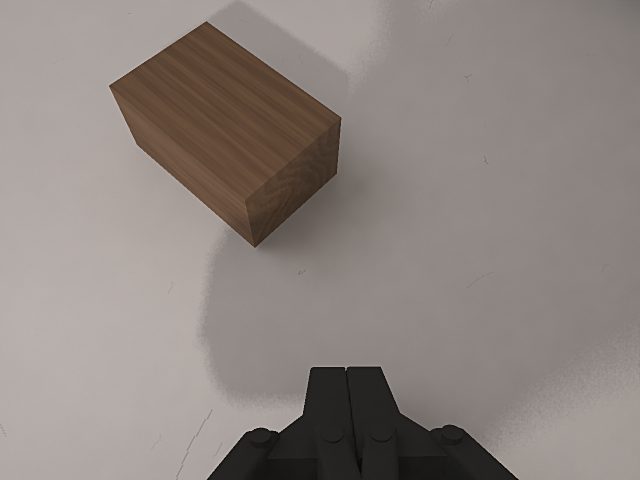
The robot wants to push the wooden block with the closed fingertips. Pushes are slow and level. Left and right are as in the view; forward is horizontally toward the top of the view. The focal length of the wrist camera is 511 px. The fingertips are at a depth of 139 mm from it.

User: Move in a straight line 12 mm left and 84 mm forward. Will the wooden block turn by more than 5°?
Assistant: Yes.

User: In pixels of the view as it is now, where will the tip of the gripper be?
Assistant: [306, 147]

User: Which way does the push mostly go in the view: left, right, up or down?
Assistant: up

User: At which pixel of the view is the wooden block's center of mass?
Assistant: [230, 132]

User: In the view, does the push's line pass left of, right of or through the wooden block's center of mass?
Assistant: Right of it
